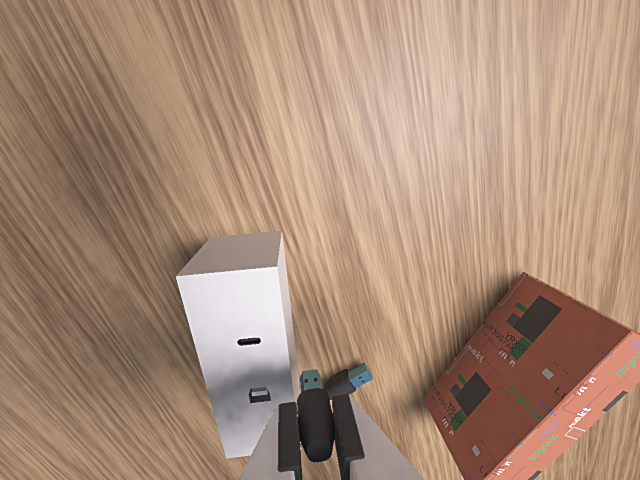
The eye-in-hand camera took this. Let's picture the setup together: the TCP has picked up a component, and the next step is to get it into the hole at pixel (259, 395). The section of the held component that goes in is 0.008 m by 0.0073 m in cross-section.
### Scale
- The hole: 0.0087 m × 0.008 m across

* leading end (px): (310, 377)
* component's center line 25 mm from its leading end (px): (317, 437)
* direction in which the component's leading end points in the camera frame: [-0.11, -0.21, 0.97]
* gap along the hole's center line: 3.9 mm
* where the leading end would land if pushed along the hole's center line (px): (309, 369)
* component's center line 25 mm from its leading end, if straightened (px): (315, 445)
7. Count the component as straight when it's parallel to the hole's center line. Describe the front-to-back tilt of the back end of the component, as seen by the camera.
Leaning toward the camera
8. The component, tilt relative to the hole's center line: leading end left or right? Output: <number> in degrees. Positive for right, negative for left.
-1
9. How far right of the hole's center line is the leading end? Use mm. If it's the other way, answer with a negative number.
+20.2
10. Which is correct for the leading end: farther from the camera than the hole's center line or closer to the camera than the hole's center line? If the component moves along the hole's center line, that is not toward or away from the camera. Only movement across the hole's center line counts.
closer
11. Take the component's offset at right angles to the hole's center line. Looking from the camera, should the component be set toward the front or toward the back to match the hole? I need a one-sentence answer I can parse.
It should be set toward the back.
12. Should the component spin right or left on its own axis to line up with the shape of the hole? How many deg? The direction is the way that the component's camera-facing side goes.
left, 1°
